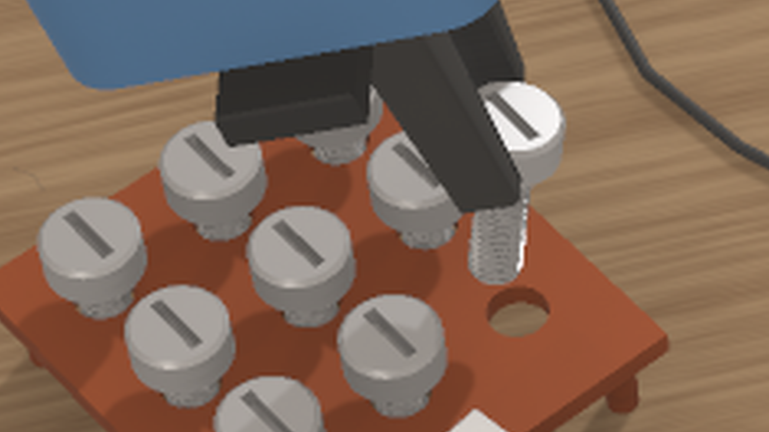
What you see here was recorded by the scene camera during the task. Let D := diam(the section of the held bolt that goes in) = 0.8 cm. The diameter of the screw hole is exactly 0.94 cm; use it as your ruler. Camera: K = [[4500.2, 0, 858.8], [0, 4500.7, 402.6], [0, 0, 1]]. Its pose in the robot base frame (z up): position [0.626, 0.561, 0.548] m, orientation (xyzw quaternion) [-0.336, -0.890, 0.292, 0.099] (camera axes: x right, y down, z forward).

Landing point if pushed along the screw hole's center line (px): x=500, y=312
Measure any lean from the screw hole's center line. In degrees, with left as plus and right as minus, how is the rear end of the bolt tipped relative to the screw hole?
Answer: -10.0°
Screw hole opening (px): x=517, y=311
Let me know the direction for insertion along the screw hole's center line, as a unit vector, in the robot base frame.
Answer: [0.00, 0.00, -1.00]
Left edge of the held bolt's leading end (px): x=468, y=266
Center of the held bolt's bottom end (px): x=494, y=266
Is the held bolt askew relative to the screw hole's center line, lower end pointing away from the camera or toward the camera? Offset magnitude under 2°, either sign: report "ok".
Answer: Toward
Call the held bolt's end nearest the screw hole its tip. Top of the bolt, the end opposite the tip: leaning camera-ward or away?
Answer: Away
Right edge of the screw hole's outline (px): x=549, y=307
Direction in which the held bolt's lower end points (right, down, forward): [-0.14, 0.65, 0.75]
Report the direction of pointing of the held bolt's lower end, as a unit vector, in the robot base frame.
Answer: [0.18, -0.04, -0.98]
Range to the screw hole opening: 66.8 cm
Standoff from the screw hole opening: 11 mm
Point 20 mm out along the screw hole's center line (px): x=506, y=228
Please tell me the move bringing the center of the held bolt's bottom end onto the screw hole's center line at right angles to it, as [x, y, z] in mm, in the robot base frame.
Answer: [-1.9, 1.6, 0.0]
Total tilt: 10.7°
